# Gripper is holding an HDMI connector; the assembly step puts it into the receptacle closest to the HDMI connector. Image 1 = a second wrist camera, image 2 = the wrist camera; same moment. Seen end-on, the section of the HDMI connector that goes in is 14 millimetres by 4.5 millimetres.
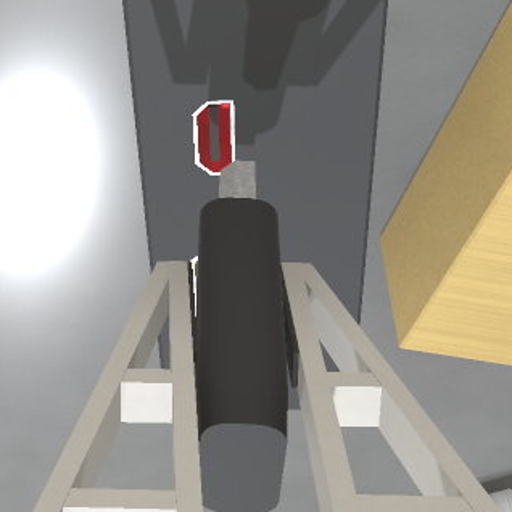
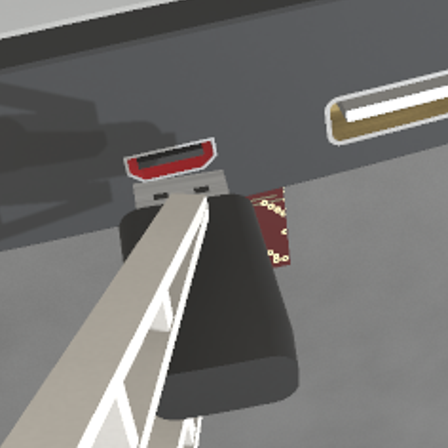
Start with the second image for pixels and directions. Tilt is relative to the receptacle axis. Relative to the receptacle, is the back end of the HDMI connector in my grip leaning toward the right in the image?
No
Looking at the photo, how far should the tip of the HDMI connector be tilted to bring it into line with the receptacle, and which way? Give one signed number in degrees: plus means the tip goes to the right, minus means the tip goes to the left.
-2°
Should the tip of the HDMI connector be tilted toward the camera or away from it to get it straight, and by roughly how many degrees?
Away from the camera, 2°
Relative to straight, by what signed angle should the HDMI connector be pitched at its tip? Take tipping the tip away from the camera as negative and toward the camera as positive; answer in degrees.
-2°
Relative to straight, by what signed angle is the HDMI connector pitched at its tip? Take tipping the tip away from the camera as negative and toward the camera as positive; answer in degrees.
+2°
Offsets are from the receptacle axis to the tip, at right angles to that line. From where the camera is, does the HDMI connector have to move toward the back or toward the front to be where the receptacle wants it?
back
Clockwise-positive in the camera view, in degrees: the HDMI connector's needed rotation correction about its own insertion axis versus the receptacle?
-4°
